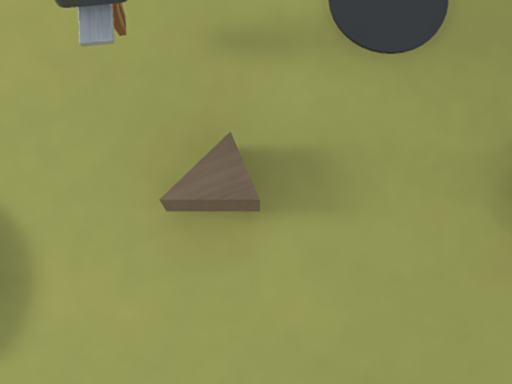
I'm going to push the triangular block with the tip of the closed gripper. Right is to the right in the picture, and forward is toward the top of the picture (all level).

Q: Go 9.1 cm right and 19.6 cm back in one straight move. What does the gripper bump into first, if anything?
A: The triangular block
